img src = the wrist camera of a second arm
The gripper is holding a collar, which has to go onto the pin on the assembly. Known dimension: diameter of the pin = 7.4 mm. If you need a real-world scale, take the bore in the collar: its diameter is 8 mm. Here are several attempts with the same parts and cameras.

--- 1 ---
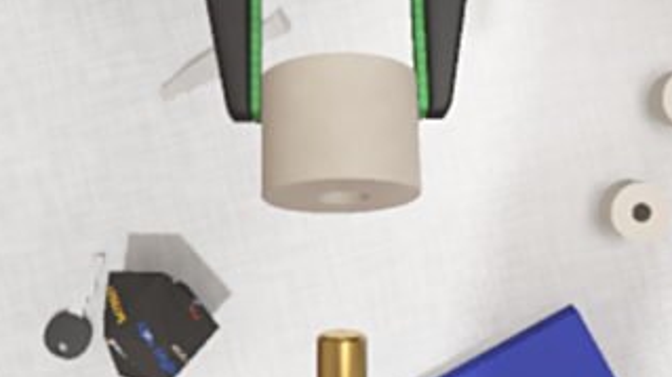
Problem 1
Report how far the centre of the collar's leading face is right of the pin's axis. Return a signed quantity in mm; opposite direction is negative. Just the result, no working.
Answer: 0.0
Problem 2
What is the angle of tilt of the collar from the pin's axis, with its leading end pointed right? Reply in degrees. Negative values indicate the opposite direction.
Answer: 1
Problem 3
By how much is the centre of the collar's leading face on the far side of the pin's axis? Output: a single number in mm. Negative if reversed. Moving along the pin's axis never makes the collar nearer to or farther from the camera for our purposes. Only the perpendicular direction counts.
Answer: -0.1
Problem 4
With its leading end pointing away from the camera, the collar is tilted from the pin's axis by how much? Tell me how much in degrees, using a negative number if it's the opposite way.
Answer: -16
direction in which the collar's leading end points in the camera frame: [0.02, 0.95, -0.31]
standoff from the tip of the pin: 19.8 mm

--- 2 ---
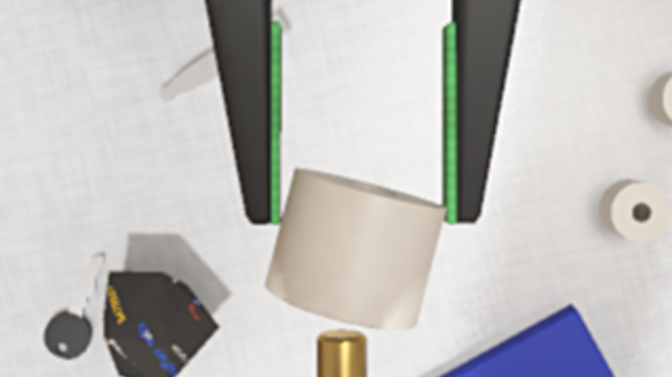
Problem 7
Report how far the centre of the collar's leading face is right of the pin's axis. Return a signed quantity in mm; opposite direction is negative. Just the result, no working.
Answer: -0.3
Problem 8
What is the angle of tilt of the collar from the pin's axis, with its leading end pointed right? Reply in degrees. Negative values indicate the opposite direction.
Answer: -14
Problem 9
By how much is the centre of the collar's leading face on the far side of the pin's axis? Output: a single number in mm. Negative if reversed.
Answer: 4.2
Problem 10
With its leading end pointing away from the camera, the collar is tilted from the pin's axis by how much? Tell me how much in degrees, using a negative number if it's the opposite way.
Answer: 1
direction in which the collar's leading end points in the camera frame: [-0.25, 0.97, 0.00]
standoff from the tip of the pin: 3.3 mm

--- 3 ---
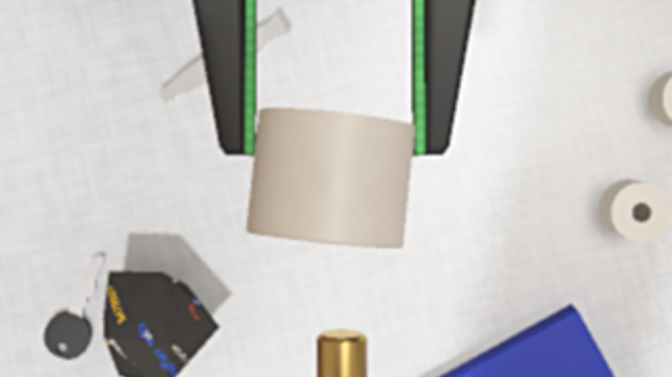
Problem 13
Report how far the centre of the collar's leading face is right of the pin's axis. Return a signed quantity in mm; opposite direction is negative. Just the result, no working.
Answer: -2.6
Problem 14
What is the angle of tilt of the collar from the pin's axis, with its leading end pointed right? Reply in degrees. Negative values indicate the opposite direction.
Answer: -6
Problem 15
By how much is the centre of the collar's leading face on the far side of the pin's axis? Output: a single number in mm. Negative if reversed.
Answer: 2.4
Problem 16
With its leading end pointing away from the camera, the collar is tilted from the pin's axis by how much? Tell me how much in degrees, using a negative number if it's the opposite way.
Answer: -4
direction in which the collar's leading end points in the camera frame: [-0.10, 0.99, -0.09]
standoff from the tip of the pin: 13.3 mm

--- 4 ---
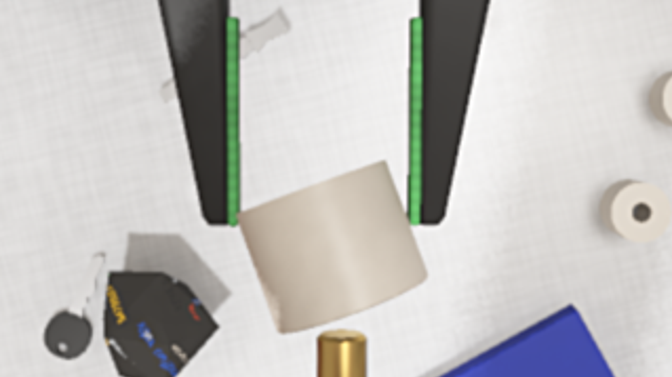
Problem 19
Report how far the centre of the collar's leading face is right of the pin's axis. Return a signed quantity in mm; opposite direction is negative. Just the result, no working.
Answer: 1.7
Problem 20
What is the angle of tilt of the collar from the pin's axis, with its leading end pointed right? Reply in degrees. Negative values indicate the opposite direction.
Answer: 20
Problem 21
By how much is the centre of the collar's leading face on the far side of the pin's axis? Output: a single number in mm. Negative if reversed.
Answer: -0.2
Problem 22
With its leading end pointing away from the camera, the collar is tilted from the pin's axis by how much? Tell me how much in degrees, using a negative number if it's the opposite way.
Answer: -3
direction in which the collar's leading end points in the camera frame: [0.34, 0.94, -0.08]
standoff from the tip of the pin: 4.2 mm

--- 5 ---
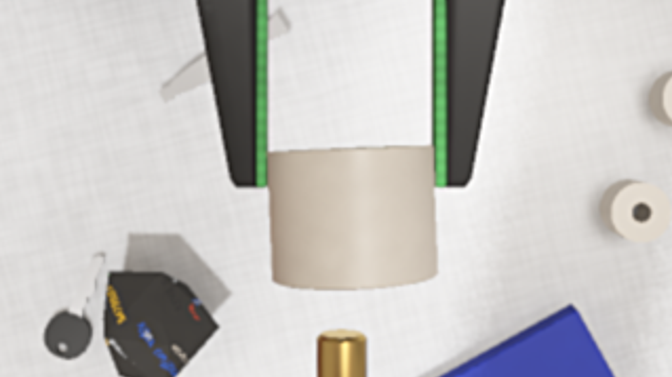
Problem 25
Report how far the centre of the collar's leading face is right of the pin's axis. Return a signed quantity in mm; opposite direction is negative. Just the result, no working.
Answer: 1.9
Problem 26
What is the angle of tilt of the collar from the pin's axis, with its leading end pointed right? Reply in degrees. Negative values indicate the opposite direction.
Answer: 2
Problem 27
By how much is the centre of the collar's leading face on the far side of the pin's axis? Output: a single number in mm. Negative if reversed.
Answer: -4.4
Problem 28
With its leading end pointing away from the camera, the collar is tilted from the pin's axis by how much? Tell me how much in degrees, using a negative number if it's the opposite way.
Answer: 0
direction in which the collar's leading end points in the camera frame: [0.04, 1.00, -0.02]
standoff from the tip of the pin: 8.8 mm

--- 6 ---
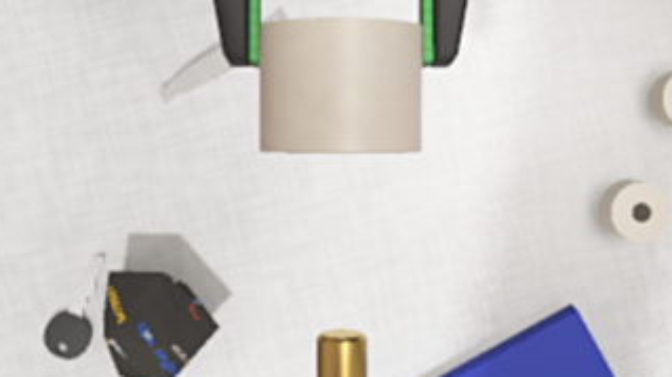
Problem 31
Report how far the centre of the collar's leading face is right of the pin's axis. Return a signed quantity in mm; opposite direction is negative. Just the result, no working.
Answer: -0.2
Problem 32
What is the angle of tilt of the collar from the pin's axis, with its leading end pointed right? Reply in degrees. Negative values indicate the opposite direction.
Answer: 0
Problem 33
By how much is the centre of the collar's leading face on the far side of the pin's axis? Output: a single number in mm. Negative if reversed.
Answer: -1.3
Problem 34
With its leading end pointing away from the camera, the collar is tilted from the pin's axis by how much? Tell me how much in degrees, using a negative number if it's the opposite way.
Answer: 0
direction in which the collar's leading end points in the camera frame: [0.00, 1.00, -0.02]
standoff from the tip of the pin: 26.4 mm

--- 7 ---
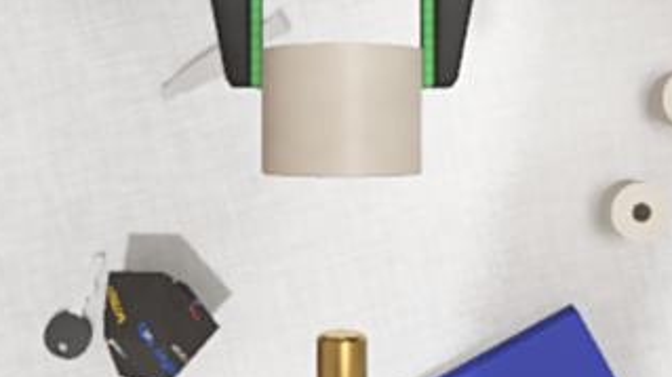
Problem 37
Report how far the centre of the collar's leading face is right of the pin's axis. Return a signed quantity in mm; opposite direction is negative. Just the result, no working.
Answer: 0.0
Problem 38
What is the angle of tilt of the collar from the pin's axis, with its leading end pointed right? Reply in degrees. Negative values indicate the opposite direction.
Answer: 0
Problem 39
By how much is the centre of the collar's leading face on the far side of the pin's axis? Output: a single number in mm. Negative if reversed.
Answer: 0.0
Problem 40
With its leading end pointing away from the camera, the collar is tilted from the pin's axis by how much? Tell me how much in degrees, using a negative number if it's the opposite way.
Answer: 0
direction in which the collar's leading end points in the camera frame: [0.00, 1.00, -0.02]
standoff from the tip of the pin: 23.2 mm

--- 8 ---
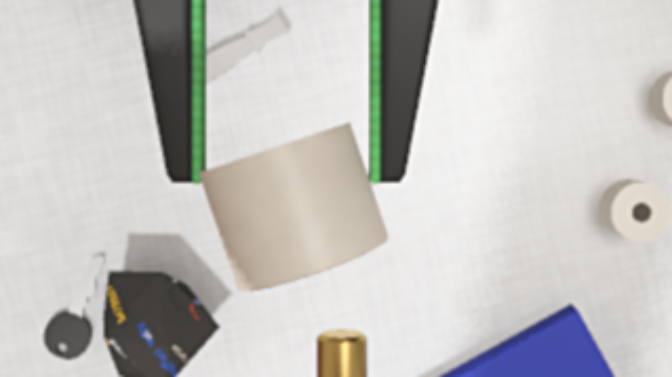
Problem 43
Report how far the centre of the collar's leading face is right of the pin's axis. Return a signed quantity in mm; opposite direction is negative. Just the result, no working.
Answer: -4.1
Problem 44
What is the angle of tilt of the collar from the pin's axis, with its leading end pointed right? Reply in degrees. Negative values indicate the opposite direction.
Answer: 19
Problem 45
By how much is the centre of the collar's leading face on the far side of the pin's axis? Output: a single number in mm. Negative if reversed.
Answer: 1.8
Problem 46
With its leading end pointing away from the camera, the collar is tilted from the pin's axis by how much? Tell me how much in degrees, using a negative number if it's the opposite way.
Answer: 0
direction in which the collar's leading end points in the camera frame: [0.32, 0.95, -0.01]
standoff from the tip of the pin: 9.8 mm
